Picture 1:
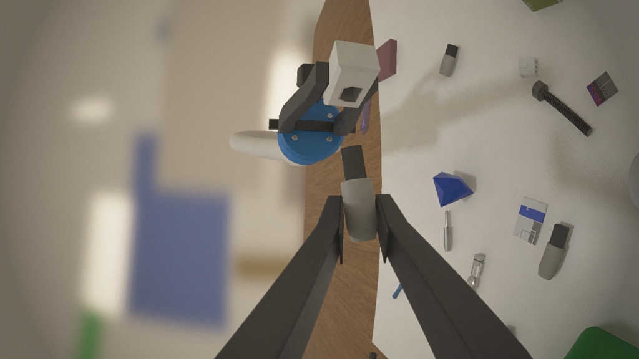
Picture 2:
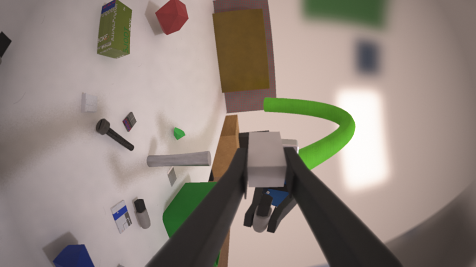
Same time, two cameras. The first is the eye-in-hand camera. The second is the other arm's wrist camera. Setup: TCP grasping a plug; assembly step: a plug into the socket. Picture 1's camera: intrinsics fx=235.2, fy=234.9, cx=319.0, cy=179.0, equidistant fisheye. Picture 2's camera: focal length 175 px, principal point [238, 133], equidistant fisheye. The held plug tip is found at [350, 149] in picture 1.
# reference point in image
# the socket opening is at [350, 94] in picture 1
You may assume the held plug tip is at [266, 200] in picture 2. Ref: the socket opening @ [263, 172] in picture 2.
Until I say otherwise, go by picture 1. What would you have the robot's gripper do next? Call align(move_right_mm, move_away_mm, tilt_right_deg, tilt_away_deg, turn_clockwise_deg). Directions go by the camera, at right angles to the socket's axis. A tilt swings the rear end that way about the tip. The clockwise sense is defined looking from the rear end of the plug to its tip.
align(2.4, 1.9, -4, -7, 17)
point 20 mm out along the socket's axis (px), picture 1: [354, 130]
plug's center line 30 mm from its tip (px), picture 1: [361, 219]
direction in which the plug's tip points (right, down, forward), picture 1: [-0.13, -0.98, 0.16]
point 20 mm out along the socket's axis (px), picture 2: [262, 192]
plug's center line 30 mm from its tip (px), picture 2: [260, 221]
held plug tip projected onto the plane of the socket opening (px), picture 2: [268, 171]
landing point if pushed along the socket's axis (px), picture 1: [345, 92]
